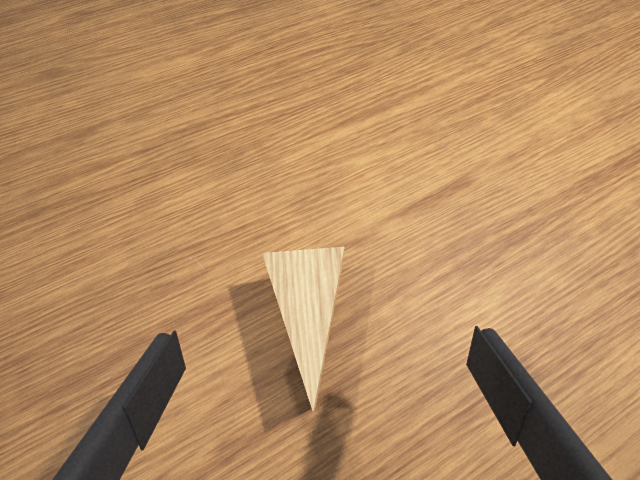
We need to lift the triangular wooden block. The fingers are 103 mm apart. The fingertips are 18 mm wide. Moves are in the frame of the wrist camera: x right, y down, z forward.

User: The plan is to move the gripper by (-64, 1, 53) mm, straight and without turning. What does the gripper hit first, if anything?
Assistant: The triangular wooden block
